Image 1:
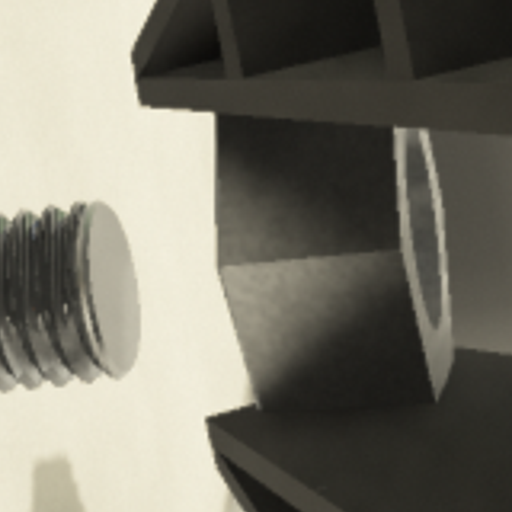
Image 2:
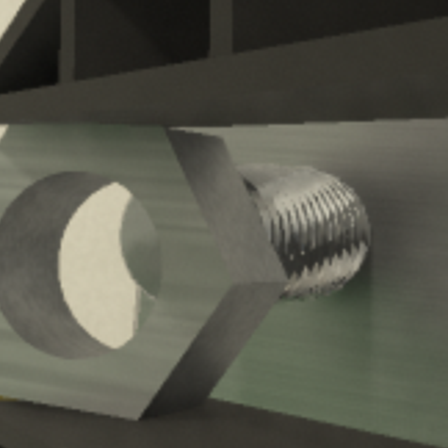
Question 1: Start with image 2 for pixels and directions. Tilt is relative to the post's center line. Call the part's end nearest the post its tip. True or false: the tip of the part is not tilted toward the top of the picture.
True
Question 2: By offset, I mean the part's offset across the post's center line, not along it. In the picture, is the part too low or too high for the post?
It's too low in the picture.
